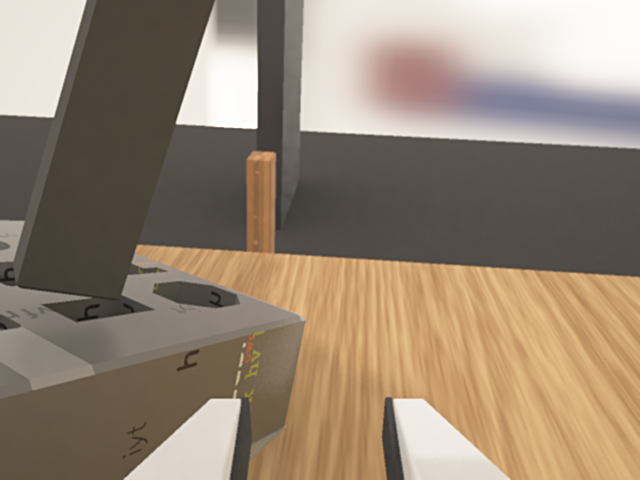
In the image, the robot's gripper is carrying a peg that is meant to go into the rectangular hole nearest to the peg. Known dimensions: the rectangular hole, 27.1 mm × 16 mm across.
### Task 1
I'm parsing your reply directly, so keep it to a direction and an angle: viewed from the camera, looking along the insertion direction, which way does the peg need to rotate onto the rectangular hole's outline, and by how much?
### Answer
counterclockwise 26°
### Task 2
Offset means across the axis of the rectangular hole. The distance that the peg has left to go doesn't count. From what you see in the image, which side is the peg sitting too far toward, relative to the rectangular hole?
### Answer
The left
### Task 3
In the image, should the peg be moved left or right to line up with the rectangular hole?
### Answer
Right
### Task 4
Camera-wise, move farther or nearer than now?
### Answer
Farther
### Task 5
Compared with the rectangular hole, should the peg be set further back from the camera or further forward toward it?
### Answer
Further back
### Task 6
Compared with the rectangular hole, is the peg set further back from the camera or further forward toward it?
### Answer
Further forward
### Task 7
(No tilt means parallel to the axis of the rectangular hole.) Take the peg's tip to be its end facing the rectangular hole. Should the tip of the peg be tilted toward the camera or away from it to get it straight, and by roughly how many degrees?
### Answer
Toward the camera, 6°
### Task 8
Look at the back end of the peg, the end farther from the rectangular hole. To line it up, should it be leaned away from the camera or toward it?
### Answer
Away
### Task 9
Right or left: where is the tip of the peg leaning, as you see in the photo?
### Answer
left
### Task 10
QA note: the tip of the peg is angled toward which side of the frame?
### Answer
Left
